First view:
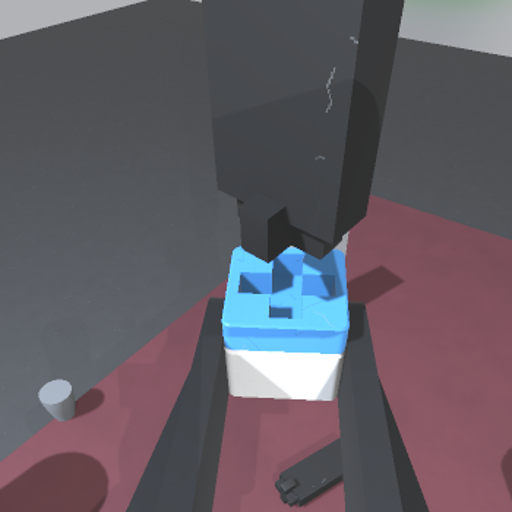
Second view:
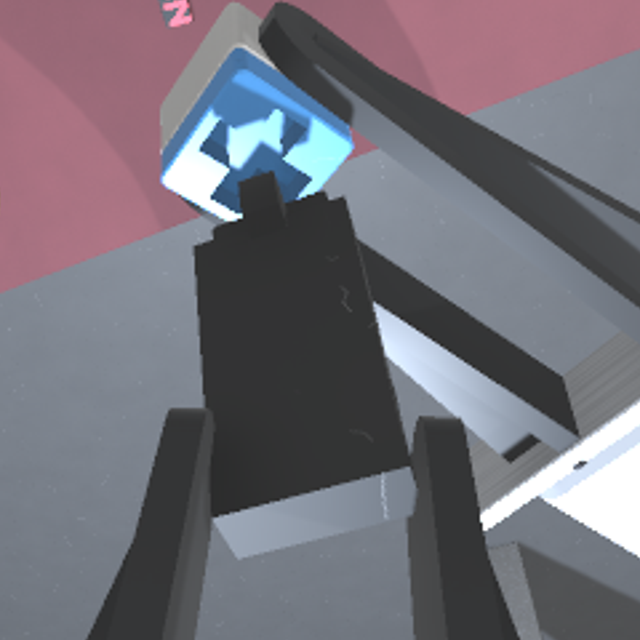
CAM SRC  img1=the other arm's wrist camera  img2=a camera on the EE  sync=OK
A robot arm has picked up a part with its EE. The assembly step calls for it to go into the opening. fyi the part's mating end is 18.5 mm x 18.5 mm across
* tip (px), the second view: (273, 222)

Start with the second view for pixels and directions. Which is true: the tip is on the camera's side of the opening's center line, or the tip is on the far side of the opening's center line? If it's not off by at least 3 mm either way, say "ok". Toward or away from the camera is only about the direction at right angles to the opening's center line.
ok

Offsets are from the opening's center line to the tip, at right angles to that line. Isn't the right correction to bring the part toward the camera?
Yes
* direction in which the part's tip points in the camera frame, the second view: [-0.07, -0.79, 0.60]
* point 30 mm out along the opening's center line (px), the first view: (292, 138)

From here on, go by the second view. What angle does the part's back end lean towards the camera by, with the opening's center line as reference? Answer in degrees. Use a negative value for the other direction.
0
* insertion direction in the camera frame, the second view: [-0.06, -0.79, 0.61]
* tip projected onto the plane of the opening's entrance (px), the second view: (266, 171)
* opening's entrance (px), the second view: (256, 164)
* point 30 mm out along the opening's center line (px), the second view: (270, 280)
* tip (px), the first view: (288, 231)

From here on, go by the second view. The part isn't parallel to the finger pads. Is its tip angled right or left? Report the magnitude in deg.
9° left

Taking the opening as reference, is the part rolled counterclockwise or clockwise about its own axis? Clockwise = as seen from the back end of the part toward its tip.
clockwise

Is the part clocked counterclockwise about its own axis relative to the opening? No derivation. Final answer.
no

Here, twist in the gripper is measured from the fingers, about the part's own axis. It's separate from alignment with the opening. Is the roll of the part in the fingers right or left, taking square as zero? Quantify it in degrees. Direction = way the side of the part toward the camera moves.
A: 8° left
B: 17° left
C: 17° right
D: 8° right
B
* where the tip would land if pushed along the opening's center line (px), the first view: (286, 291)
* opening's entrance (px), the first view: (287, 284)

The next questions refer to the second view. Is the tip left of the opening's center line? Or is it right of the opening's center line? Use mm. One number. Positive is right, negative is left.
1.5

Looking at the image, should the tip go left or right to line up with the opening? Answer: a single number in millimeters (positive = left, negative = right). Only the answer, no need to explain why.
1.5
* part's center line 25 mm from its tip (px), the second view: (289, 329)
